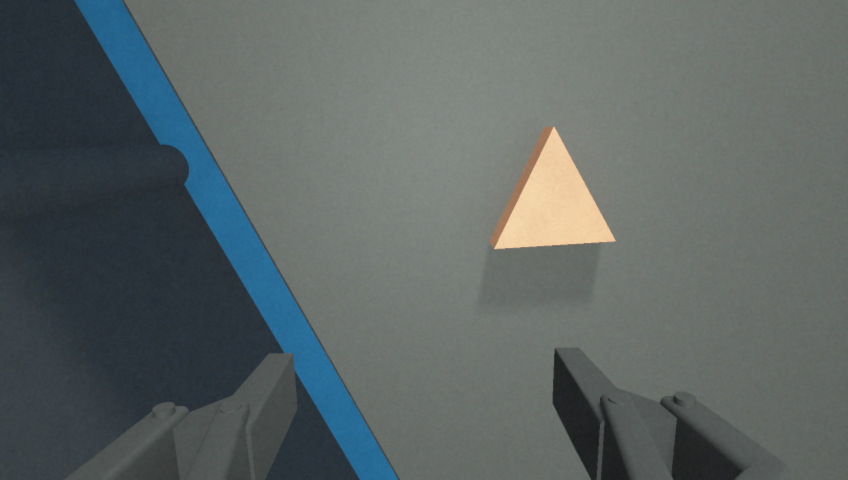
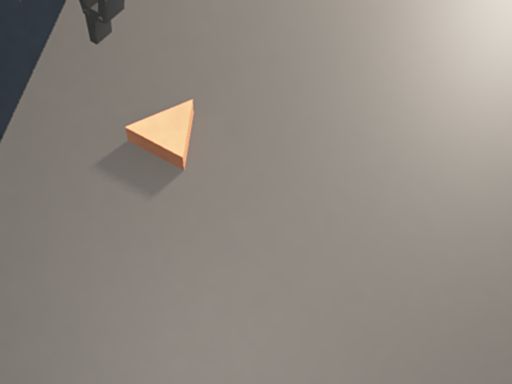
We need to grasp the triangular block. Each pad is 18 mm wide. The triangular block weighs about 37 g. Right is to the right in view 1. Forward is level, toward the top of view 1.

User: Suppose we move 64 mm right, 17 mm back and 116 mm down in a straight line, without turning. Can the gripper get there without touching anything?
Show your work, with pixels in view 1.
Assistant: Path of the gripper's tip: (424, 379) to (541, 303)
Height above the table: 144 mm to 28 mm
Nothing is in the way.
Answer: Yes.
